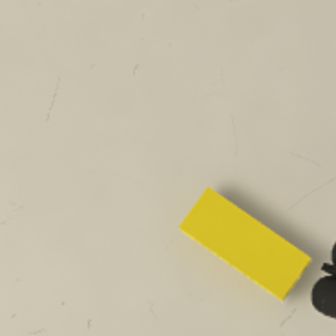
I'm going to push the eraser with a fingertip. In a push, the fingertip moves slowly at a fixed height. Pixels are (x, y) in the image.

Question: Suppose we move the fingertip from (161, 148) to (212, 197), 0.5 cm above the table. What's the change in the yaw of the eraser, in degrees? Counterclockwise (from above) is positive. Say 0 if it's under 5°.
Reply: 0
